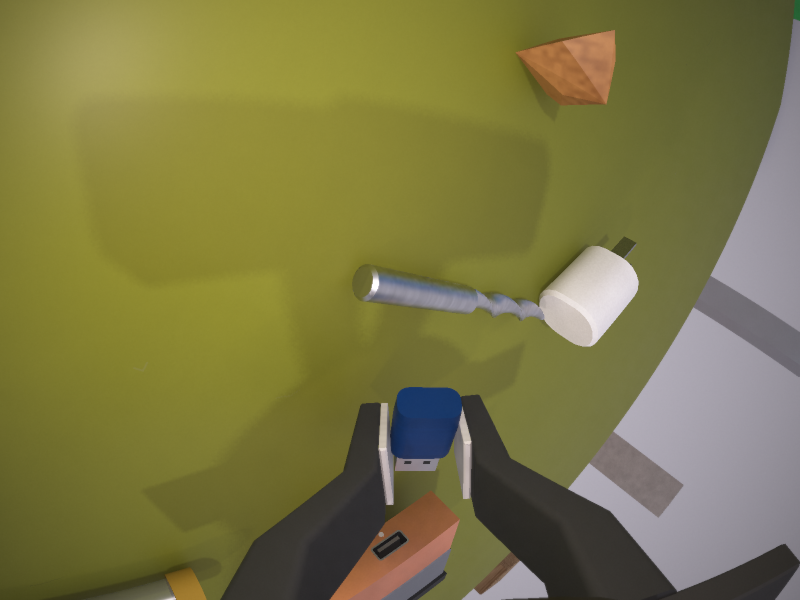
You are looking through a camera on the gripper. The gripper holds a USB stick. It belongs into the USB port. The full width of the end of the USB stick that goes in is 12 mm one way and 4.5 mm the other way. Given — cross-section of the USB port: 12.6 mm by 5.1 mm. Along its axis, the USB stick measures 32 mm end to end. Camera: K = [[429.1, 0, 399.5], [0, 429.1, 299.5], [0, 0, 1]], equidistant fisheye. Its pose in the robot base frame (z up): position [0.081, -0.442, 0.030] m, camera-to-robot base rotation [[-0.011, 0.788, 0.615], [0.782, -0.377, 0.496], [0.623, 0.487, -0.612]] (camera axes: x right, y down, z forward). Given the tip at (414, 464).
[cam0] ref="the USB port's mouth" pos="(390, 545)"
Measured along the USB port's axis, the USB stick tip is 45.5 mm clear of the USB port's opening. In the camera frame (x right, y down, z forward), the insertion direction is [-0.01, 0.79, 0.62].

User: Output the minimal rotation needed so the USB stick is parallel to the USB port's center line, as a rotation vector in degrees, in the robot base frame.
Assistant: [0, -5, 1]

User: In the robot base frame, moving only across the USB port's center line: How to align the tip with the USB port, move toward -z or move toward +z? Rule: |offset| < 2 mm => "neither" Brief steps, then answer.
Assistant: Move to the right ≈ -7.1 mm, along [0.00, 0.76, 0.65]
Move further from the camera ≈ -9.5 mm, along [0.00, 0.65, -0.76]
z: -7.1 × 0.65 + -9.5 × -0.76 = 2.6 mm
=> +z

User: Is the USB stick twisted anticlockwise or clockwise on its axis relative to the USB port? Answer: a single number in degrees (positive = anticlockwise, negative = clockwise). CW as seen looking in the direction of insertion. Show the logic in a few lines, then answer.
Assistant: Across its tip, its midline runs from (393, 464) to (434, 464)
Matched to the USB port, that would run from (398, 475) to (430, 454)
So it's rolled about 36° clockwise
=> -36

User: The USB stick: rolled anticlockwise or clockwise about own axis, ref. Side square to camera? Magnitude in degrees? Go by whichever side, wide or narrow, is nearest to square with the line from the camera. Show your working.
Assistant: Across its tip, its midline runs from (393, 464) to (434, 464)
Square to the camera, that would run from (394, 459) to (434, 469)
So it's rolled about 15° anticlockwise
=> 15° anticlockwise

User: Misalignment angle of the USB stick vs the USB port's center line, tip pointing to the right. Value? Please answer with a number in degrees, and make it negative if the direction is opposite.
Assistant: -4

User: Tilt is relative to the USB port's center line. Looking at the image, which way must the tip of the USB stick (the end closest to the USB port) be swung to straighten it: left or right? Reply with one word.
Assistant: right

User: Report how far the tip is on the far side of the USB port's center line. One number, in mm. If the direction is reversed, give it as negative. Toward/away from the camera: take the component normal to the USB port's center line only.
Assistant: 9.5

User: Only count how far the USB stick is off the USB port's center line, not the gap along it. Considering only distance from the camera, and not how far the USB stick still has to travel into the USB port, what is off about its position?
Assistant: It is too far from the camera

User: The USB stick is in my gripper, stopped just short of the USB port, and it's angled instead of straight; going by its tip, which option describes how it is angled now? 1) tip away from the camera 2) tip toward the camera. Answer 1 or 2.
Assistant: 1

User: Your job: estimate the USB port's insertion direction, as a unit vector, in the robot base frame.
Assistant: [1.00, 0.00, 0.00]

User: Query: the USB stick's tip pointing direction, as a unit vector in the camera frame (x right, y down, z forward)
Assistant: [-0.08, 0.75, 0.65]

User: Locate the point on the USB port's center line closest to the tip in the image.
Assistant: (388, 492)

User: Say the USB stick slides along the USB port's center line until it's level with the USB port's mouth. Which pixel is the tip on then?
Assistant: (409, 522)
